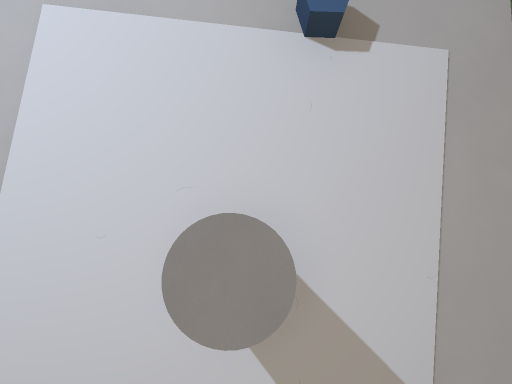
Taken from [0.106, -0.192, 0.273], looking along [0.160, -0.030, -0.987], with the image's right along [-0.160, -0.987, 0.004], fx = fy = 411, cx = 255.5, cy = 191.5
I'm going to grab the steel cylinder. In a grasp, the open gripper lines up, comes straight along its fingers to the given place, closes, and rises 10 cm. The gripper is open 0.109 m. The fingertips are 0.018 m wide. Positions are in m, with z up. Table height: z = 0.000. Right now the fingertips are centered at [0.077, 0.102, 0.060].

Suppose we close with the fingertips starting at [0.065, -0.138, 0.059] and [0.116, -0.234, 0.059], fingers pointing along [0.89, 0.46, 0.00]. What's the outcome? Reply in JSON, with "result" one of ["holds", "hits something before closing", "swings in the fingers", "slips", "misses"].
{"result": "slips"}
